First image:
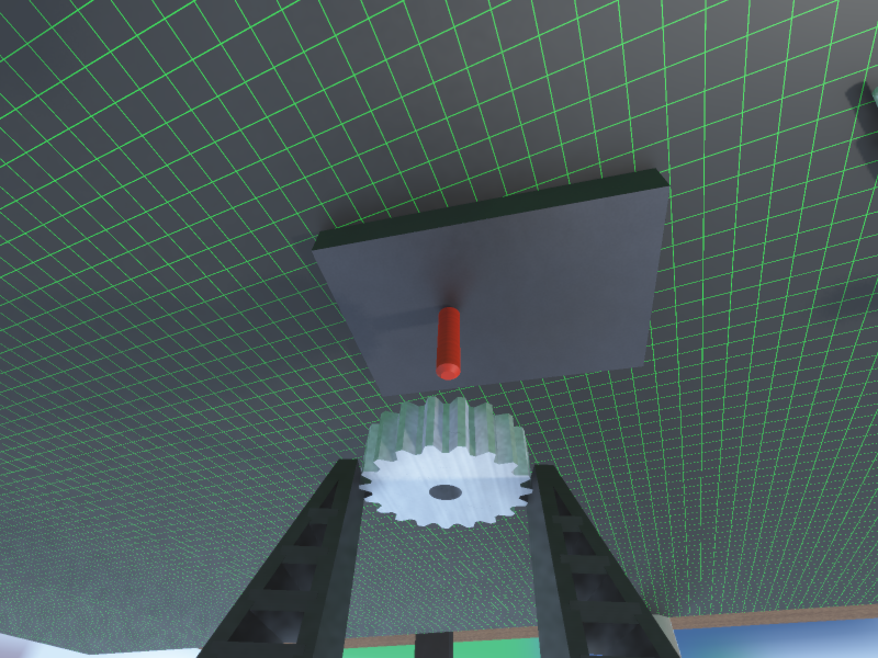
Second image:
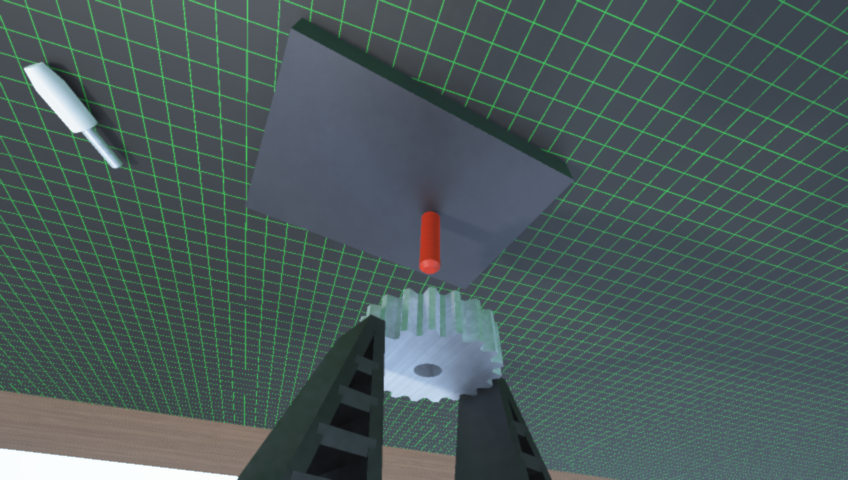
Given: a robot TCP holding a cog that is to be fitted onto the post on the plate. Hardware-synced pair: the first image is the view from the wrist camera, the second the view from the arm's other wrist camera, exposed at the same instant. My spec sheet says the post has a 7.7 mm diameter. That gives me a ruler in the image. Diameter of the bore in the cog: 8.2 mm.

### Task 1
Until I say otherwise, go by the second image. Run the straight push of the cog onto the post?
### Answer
Yes. It's lined up and straight, so push it straight on.
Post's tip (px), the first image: (448, 375)
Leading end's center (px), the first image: (446, 445)
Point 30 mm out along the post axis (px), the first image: (446, 462)
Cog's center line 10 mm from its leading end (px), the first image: (445, 480)
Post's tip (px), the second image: (429, 270)
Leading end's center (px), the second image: (428, 330)
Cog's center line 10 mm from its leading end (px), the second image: (428, 360)
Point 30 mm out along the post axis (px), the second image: (428, 344)
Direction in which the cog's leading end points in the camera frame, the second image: [0.03, -0.68, 0.73]
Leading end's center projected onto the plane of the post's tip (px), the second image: (429, 270)
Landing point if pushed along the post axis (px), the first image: (447, 375)
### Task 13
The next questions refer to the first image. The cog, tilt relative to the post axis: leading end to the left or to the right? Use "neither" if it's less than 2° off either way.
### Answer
neither
